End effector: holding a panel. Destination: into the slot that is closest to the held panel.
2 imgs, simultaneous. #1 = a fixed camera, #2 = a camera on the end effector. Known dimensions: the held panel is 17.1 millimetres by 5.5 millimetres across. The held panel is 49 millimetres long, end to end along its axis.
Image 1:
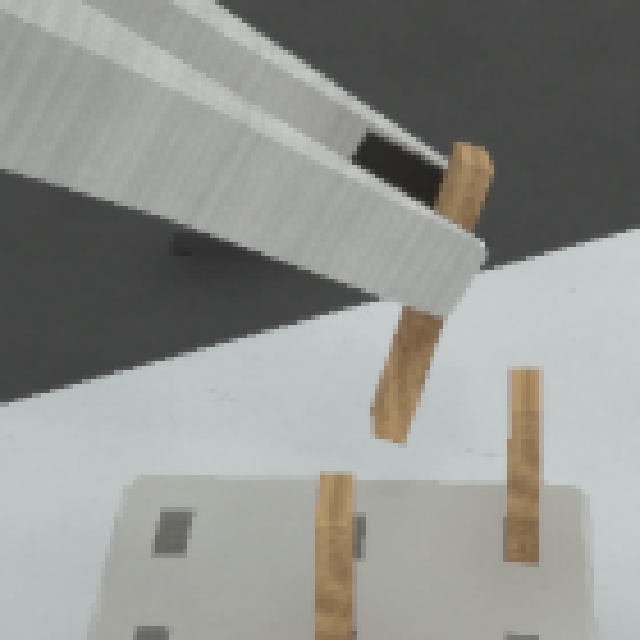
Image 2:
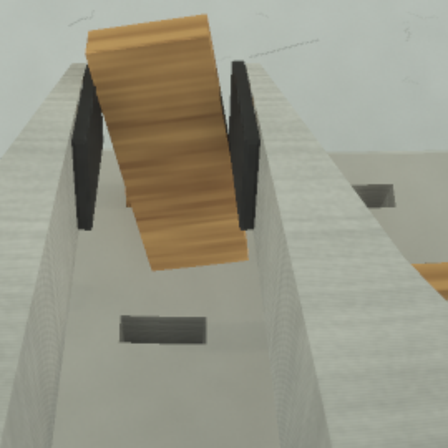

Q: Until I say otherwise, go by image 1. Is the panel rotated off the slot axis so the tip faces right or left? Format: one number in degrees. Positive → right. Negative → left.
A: -17
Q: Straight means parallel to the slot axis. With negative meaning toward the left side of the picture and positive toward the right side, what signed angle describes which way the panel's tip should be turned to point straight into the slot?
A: +17°
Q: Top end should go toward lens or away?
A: toward
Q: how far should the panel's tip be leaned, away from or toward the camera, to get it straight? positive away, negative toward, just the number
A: +11°
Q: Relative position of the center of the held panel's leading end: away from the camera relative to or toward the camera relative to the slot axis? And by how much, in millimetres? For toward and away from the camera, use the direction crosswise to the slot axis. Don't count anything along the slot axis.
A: 6.5 mm toward
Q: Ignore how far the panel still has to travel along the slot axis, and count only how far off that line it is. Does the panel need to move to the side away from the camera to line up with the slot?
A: Yes
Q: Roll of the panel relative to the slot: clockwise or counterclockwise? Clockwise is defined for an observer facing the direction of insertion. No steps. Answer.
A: counterclockwise
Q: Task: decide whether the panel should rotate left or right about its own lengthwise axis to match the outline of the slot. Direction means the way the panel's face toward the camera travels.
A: left
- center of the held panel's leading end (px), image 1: (387, 427)
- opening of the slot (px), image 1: (347, 536)
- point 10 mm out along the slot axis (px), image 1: (347, 485)
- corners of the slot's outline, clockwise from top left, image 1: (333, 512), (366, 513), (362, 560), (328, 559)
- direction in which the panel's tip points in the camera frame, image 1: [-0.31, 0.91, 0.27]
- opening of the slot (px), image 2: (163, 330)
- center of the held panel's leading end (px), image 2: (199, 254)
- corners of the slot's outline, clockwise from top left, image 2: (120, 315), (206, 317), (206, 344), (118, 342)
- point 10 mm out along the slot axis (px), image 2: (163, 315)
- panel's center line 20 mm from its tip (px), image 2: (181, 178)
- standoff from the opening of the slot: 24.4 mm
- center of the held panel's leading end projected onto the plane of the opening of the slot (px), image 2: (194, 298)
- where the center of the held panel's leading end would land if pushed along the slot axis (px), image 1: (386, 553)
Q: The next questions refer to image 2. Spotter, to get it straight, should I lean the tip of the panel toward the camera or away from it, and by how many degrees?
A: Away from the camera, 16°
